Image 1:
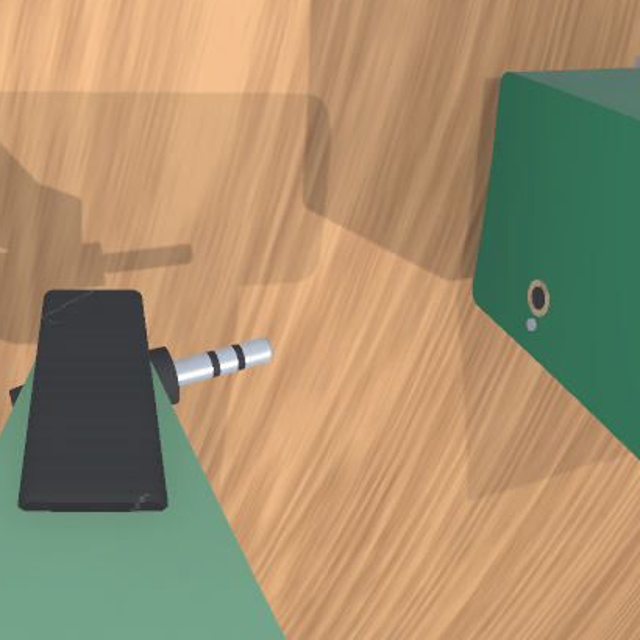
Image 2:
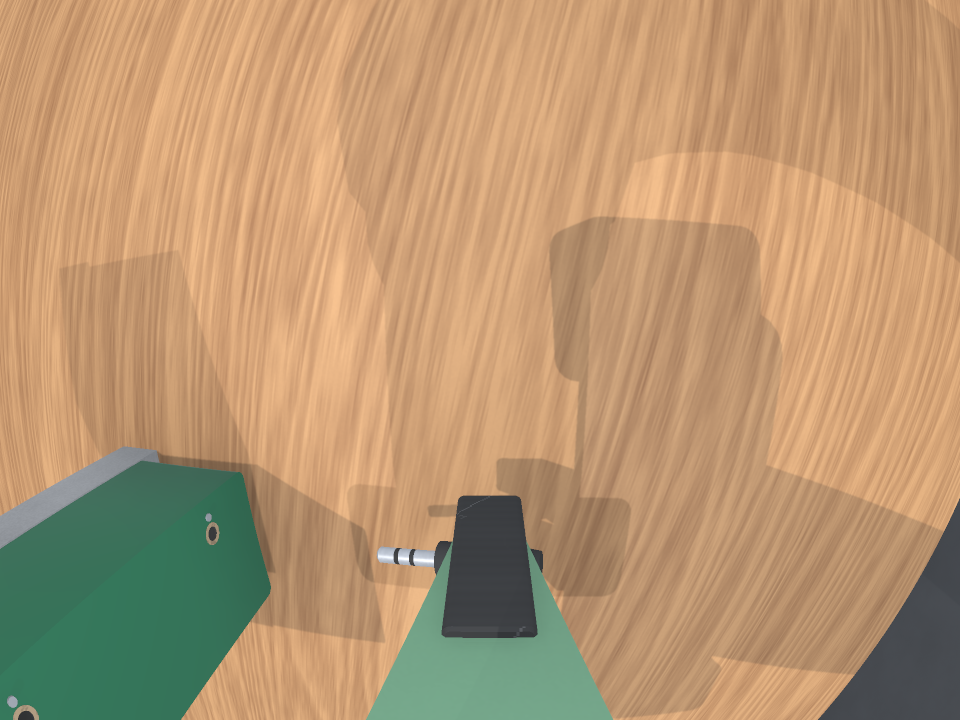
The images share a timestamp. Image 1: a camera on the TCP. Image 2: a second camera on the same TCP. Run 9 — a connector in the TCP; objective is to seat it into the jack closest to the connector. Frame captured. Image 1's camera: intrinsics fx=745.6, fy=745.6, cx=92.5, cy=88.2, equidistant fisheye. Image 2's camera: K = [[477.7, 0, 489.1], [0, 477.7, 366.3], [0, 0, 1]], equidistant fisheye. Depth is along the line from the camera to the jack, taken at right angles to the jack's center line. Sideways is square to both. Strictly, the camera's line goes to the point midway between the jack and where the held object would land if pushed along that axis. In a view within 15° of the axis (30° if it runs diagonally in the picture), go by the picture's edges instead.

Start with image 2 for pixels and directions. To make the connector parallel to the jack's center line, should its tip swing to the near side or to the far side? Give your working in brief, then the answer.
If it were straight, the connector would be seen about 73° from end-on
It's seen about 63° from end-on
Its rear end leans 73 - 63 = 10° to the near side, so its tip points to the far side
Final answer: Near side

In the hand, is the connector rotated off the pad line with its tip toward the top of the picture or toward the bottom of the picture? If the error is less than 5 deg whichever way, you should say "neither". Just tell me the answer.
Down

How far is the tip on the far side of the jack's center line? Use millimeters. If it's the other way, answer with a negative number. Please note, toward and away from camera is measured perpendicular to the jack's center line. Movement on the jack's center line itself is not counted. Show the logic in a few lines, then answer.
Image 2: tip at (379, 554), jack at (212, 533)
Image 1: tip at (269, 348), jack at (538, 298)
Let g be the gap along the axis, d the offset away from image 2's camera, and s the offset downward in image 2
s ≈ -0.3 mm
In image 2 it looks 35.3 mm out along the axis: 0.81 g + 0.59 d = 35.3
In image 1 it looks 1.2 mm across the axis (down is positive): -0.93 d - 0.37 s = 1.2
Solving: g = 44.4 mm, d = -1.2 mm
Final answer: -1.2
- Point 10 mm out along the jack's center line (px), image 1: (486, 308)
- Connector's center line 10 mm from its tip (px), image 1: (199, 367)
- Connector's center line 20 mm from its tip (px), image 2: (468, 561)
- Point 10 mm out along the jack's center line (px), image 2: (244, 539)
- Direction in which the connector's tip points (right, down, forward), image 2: [-0.97, 0.06, 0.24]
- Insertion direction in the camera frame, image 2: [-1.00, 0.01, 0.07]
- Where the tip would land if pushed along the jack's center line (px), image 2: (209, 531)
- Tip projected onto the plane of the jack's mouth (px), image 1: (539, 305)
